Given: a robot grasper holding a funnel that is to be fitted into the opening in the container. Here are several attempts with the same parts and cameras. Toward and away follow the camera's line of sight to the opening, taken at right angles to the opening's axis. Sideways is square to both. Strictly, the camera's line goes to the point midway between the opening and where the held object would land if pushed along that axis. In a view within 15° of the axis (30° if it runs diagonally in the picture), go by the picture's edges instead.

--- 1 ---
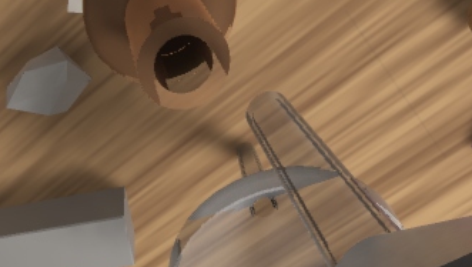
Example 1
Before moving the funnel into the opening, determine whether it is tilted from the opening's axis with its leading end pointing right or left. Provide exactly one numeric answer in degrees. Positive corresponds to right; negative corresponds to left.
-1

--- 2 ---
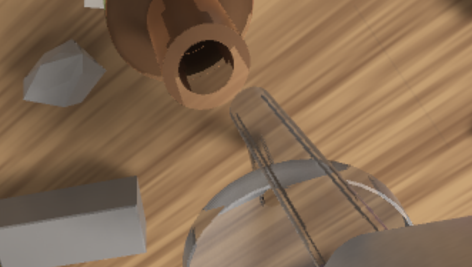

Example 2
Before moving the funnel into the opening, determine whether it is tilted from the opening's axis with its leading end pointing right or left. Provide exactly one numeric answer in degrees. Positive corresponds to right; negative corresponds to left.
-3

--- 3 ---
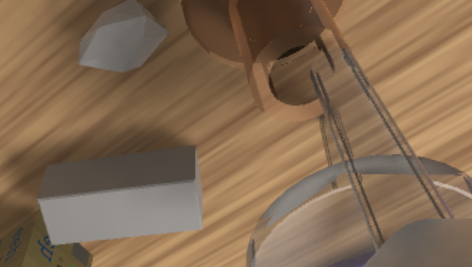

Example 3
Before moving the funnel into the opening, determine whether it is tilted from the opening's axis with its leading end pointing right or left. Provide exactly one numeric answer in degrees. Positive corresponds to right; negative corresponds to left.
0

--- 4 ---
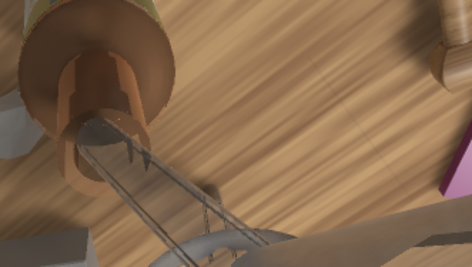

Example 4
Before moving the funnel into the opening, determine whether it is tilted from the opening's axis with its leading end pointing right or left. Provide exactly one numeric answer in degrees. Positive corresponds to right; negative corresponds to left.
-20

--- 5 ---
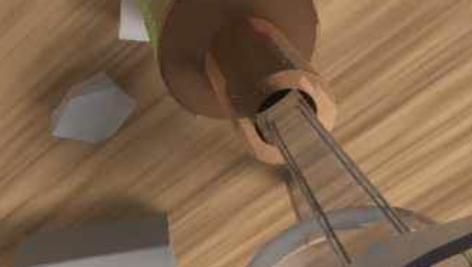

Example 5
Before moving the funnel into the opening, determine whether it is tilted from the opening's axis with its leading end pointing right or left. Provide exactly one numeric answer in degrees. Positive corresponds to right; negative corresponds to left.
0

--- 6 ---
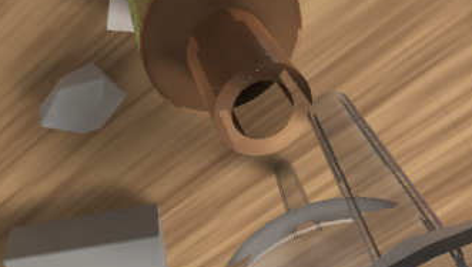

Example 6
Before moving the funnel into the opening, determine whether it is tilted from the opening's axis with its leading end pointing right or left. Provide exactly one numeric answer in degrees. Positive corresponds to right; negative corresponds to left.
4

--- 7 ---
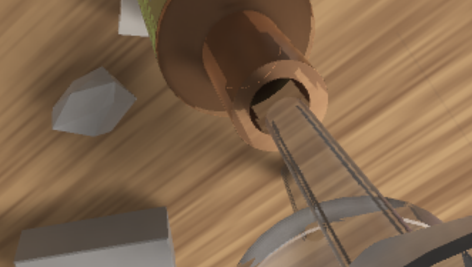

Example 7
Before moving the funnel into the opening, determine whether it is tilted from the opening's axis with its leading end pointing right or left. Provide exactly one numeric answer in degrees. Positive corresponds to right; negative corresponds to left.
0

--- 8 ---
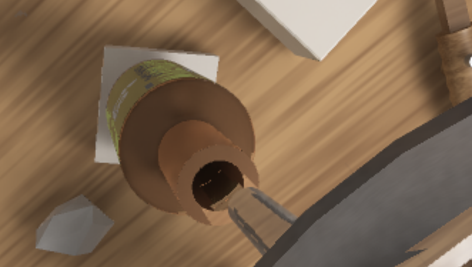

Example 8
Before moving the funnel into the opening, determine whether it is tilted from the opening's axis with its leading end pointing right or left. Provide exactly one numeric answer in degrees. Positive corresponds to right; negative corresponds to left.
-3
